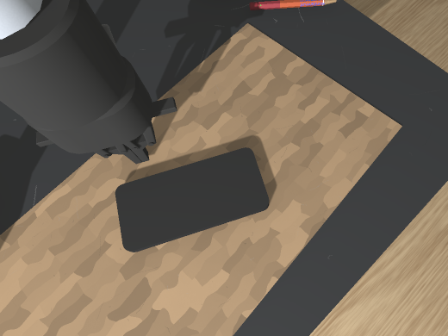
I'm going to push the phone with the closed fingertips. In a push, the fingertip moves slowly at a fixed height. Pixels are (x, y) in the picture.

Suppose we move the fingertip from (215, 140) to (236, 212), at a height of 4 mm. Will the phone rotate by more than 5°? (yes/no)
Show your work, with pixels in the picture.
In the picture, it goes mostly down.
The center of mass is at (192, 197).
The push's line passes right of the center of mass.
Pushing down, right of the center of mass, turns it clockwise.
Answer: yes
